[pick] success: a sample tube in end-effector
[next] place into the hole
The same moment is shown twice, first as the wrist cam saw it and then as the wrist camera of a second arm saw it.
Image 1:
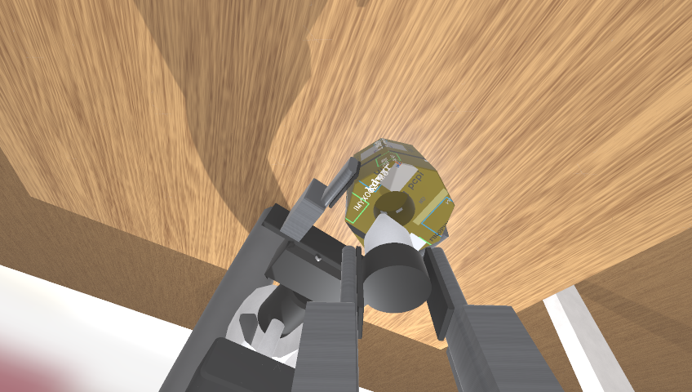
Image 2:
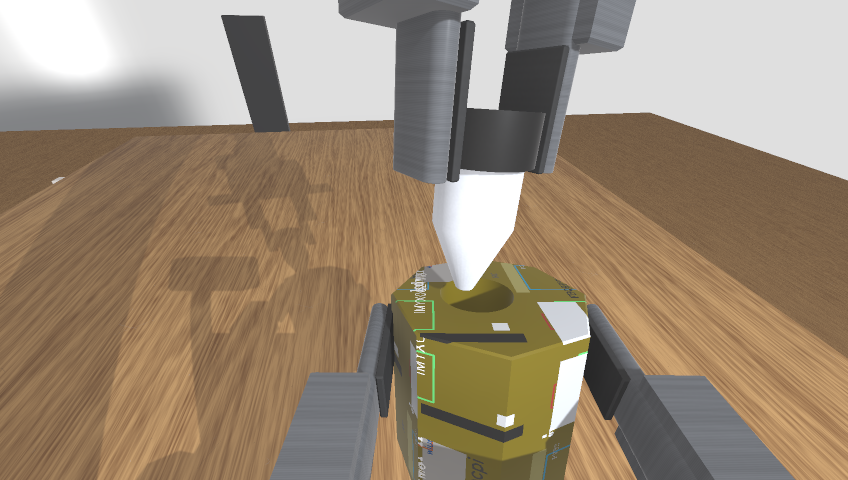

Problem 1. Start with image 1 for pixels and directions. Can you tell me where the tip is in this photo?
(382, 217)
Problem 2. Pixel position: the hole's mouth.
(394, 210)
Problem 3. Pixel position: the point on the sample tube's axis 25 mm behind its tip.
(387, 244)
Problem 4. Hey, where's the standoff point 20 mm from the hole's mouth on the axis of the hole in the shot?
(399, 226)
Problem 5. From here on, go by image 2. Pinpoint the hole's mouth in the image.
(476, 293)
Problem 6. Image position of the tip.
(464, 285)
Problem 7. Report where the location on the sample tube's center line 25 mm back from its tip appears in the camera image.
(473, 214)
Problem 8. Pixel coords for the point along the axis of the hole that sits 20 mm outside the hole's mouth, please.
(479, 240)
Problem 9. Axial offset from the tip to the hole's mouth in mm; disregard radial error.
6.0 mm
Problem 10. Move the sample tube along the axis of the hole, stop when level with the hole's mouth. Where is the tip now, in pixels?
(463, 301)
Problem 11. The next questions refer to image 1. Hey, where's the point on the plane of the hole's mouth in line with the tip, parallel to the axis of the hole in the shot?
(381, 213)
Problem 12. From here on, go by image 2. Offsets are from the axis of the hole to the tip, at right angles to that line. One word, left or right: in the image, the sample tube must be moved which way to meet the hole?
right
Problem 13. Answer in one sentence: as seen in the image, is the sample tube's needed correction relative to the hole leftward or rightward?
Its needed correction is rightward.
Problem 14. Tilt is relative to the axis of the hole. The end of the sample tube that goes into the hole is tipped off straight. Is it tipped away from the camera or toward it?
away
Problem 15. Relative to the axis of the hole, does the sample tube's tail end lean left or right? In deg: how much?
5° right
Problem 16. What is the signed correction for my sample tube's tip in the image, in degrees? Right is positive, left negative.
5°
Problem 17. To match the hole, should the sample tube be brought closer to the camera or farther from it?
Farther
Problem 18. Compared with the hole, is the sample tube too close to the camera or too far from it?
Too close
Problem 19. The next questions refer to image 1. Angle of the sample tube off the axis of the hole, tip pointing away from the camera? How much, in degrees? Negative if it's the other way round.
-6
